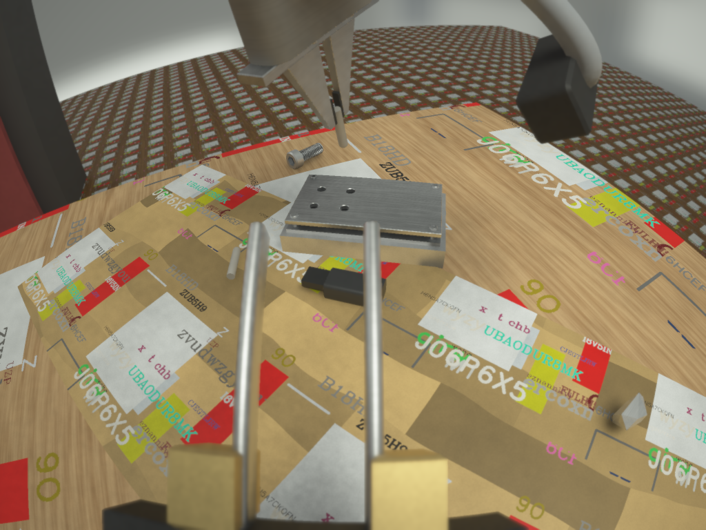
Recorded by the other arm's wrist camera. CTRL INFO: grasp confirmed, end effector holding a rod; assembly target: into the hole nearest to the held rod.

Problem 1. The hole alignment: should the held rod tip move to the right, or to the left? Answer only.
left
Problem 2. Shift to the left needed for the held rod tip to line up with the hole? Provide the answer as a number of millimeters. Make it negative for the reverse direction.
2
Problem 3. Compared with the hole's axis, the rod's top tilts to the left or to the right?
left
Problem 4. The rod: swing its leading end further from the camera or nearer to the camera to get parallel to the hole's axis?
nearer
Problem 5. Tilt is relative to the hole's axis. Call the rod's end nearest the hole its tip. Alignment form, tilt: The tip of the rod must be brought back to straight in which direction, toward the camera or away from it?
The tip must be brought back 13.9° toward the camera.
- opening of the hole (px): (344, 207)
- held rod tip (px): (343, 146)
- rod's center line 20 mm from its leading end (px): (338, 122)
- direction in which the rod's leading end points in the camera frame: [0.14, 0.54, 0.83]
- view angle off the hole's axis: 55.4°
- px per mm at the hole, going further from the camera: 0.8
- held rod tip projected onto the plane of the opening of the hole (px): (347, 208)
